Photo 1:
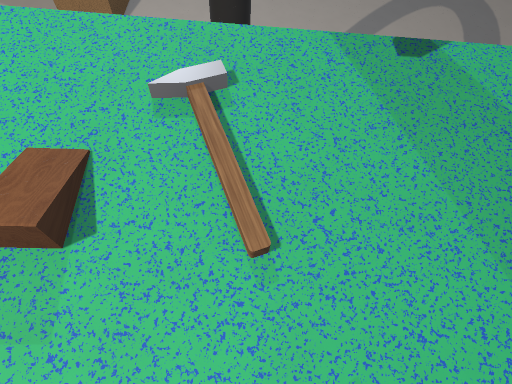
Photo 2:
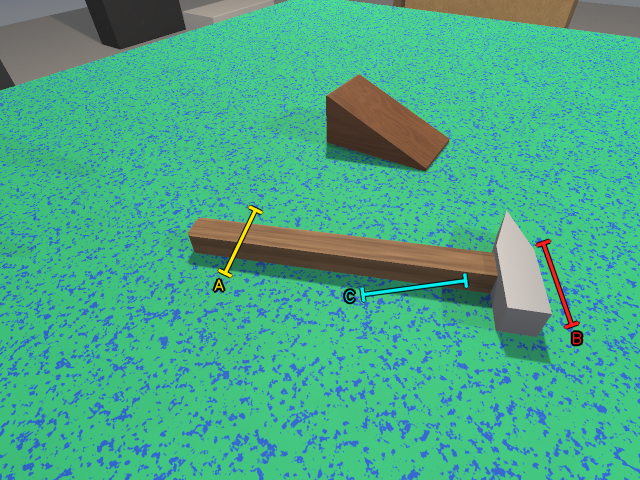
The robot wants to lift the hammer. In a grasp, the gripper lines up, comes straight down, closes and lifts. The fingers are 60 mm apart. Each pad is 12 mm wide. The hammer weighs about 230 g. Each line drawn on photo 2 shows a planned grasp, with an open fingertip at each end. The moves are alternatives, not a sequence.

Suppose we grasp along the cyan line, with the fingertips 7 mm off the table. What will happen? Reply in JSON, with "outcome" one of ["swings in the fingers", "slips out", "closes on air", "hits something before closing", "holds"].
{"outcome": "hits something before closing"}

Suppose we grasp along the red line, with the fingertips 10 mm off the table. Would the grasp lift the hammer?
No.
